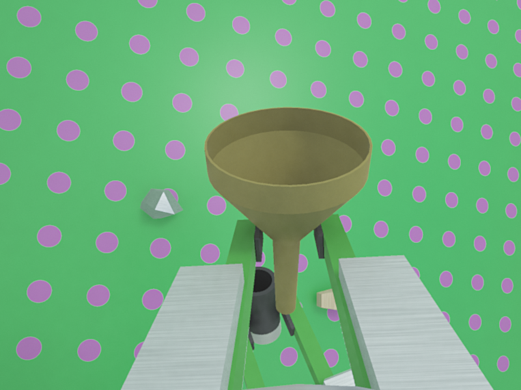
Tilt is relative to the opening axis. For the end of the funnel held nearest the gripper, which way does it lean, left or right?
right
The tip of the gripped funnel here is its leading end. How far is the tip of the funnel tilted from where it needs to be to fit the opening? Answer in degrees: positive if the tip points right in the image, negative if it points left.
-3°
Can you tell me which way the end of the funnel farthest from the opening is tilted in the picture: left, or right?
Right
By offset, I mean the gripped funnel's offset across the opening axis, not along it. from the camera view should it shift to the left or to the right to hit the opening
to the left
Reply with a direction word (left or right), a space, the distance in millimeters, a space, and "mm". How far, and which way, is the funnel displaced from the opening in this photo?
right 12.7 mm
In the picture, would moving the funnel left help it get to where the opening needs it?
Yes
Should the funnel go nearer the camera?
No
